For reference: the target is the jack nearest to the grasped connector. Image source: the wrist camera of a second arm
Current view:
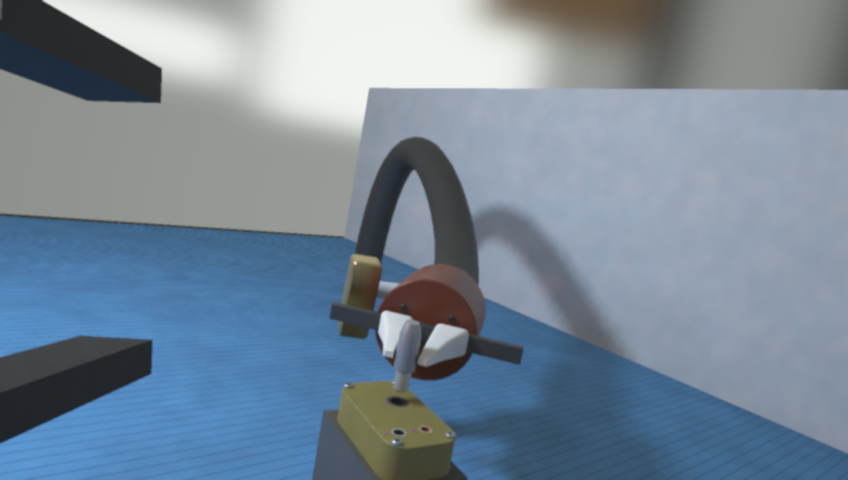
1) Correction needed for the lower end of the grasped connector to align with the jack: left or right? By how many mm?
0.5 mm left
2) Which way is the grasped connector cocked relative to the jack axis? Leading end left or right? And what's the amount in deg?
0 degrees
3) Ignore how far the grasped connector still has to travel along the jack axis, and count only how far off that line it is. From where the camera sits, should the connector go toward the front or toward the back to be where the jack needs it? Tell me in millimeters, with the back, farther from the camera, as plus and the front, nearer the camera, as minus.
-2.7 mm
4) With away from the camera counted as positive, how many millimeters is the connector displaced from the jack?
2.7 mm
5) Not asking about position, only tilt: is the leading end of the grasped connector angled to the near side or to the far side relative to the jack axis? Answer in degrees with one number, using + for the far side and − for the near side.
1
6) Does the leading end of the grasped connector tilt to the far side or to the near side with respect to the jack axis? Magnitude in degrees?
1 degree to the far side
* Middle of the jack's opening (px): [397, 401]
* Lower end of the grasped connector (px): [400, 389]
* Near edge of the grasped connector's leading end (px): [400, 392]
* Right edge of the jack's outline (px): [405, 402]
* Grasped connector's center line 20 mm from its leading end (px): [406, 358]
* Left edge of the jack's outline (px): [389, 399]
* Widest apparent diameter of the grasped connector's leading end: 11 px
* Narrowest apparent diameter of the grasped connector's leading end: 5 px
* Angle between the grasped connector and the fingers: 90 degrees
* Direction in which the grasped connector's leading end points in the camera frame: [-0.17, 0.97, 0.16]
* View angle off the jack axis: 65 degrees
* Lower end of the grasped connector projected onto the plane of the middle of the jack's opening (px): [398, 399]
